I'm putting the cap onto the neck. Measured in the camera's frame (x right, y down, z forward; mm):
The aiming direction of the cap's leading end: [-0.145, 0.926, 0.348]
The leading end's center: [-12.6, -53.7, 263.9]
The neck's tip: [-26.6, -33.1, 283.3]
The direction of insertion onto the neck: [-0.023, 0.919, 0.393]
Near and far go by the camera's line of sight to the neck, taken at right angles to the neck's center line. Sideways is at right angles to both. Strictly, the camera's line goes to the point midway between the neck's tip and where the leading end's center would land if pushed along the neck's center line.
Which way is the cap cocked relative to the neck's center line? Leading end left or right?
Left
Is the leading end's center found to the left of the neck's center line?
No
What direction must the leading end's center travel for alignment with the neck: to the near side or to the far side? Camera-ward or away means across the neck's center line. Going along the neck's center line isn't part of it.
Far side
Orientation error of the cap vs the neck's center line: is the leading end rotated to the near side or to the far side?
Near side
